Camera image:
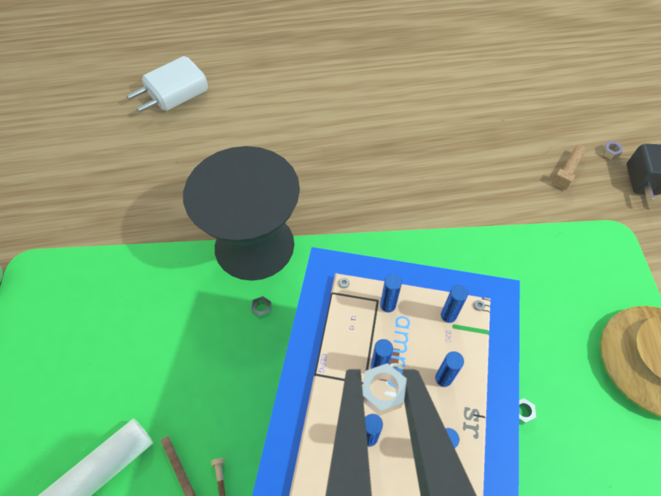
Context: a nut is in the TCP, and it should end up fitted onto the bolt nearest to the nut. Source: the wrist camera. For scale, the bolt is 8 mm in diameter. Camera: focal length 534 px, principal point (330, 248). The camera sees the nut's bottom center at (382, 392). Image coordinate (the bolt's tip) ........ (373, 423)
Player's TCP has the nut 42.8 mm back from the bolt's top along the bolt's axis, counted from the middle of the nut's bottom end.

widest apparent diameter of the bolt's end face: 21 px
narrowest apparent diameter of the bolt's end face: 20 px
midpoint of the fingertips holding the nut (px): (381, 377)
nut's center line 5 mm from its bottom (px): (383, 388)
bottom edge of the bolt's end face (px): (373, 433)
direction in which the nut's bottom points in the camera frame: [0.00, 0.51, 0.86]
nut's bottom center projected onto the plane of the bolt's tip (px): (373, 423)
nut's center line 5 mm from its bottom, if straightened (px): (383, 388)
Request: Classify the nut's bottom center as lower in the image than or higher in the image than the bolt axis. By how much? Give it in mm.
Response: lower, 0.1 mm
